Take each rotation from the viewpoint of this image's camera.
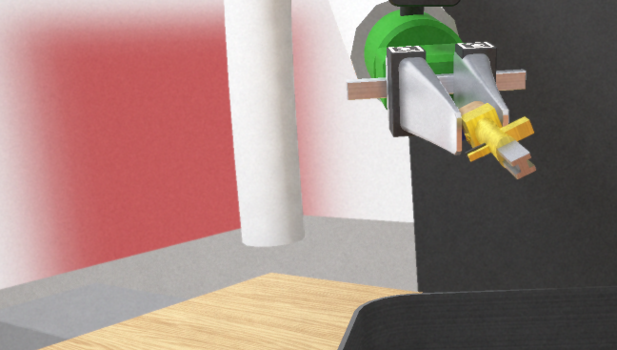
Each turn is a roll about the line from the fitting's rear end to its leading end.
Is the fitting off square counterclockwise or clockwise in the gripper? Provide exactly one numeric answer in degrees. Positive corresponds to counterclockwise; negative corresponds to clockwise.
22

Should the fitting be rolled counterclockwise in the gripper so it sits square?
No
